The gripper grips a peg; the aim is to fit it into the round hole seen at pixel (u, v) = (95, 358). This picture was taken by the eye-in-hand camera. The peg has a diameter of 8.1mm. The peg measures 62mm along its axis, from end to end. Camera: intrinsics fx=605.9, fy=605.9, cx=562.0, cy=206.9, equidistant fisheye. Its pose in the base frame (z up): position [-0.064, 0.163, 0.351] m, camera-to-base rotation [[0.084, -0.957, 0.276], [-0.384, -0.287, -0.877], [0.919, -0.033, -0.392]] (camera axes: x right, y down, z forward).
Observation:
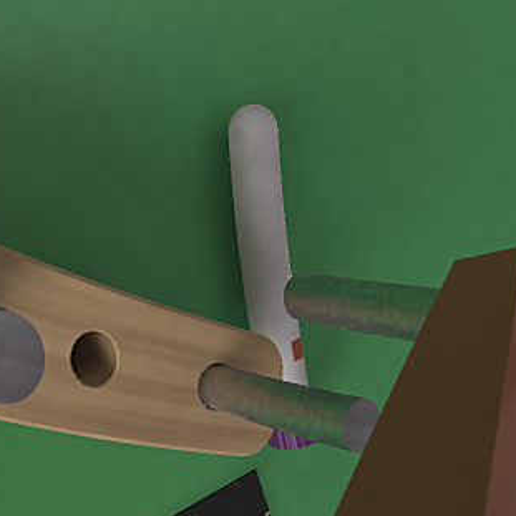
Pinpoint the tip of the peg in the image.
(301, 296)
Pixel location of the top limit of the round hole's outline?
(98, 331)
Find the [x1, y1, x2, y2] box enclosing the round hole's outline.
[71, 331, 117, 386]
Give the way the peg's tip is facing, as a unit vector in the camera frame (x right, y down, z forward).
[-0.90, -0.01, 0.43]
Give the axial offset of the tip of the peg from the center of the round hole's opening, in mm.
15.1
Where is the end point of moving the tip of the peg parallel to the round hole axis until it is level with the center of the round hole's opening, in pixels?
(248, 291)
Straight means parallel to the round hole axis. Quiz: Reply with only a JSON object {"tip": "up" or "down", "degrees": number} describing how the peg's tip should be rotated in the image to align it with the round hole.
{"tip": "down", "degrees": 3}
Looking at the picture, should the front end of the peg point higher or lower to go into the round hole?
lower
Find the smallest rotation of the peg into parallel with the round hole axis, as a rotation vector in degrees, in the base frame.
[1, 3, 0]
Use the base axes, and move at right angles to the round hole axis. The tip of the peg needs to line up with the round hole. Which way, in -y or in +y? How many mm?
29.3 mm +y
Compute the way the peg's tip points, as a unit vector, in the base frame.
[0.05, -0.02, -1.00]
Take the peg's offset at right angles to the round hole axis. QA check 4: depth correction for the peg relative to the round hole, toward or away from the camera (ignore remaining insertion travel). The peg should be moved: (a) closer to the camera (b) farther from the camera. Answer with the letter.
a
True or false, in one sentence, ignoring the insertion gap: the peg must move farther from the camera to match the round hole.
False, it must not move farther from the camera.
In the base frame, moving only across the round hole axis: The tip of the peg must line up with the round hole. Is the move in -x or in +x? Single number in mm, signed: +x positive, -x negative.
-16.5
